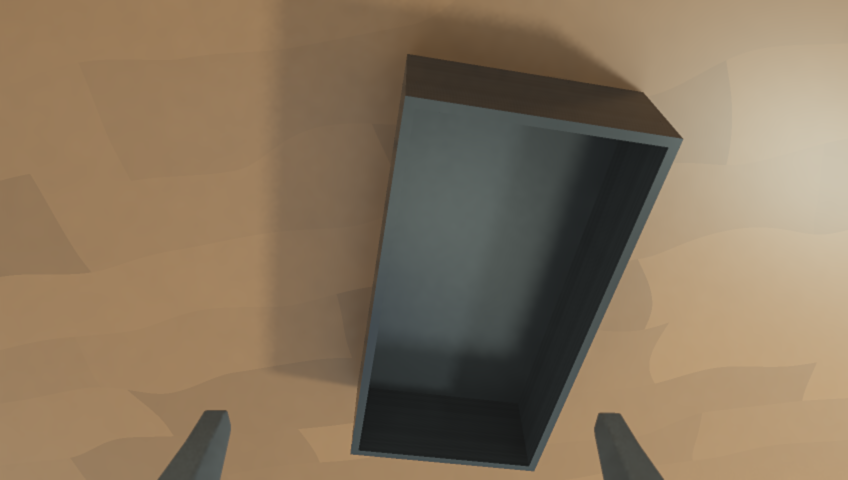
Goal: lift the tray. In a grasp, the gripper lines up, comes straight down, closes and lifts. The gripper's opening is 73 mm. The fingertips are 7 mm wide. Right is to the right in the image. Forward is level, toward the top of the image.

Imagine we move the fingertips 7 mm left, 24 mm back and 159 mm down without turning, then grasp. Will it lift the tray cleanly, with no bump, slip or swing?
Yes.

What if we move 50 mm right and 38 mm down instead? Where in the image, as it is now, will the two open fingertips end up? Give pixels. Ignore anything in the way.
(467, 294) and (755, 297)

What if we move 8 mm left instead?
(187, 419) and (554, 421)

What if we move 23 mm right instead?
(346, 417) and (711, 420)
